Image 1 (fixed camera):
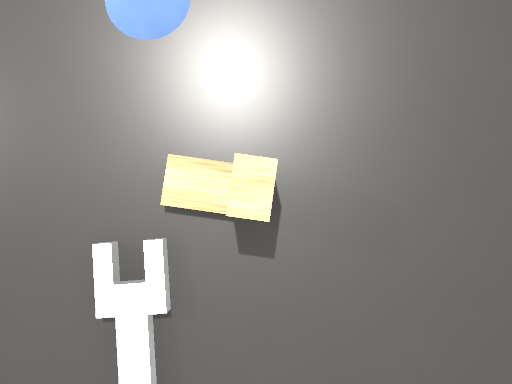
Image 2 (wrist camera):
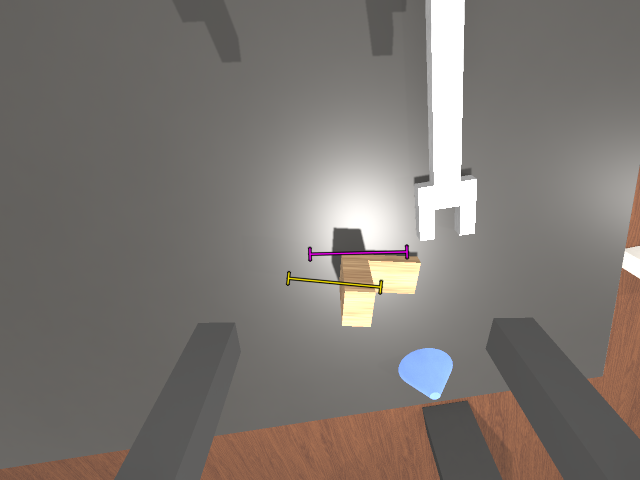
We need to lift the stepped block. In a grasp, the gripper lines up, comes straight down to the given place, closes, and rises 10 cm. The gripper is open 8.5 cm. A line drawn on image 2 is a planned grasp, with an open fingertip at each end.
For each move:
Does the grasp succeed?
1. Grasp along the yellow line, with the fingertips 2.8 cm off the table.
Yes
